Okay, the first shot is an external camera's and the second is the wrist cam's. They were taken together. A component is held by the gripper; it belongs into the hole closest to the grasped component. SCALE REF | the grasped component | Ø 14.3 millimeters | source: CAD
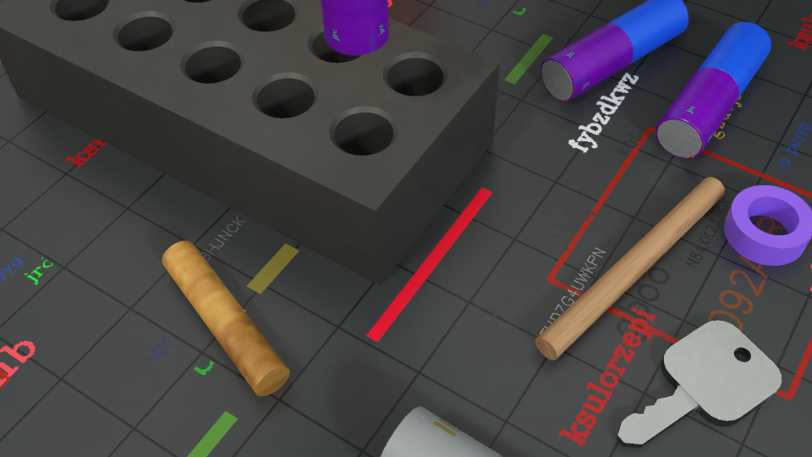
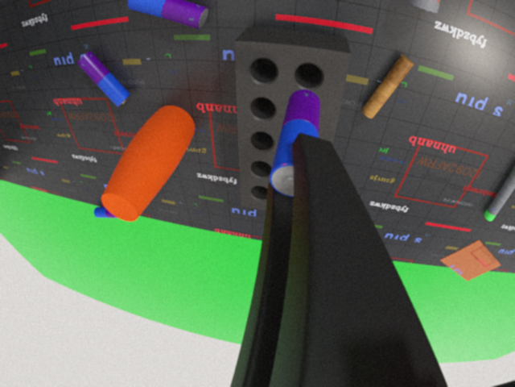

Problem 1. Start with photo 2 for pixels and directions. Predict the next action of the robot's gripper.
It's lined up and straight, so guide it straight in.
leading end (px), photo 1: (356, 35)
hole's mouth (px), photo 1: (363, 130)
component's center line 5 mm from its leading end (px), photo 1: (355, 17)
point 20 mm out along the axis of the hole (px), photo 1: (359, 69)
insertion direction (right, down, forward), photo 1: [0.01, 0.62, 0.79]
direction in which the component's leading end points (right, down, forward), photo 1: [0.01, 0.62, 0.79]
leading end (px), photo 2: (304, 103)
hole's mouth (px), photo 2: (308, 76)
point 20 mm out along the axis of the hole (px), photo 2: (306, 93)
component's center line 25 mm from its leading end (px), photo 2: (299, 135)
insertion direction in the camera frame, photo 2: [0.20, -0.72, 0.66]
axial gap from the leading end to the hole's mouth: 29.9 mm
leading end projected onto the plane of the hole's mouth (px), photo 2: (308, 76)
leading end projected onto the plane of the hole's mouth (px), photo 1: (363, 130)
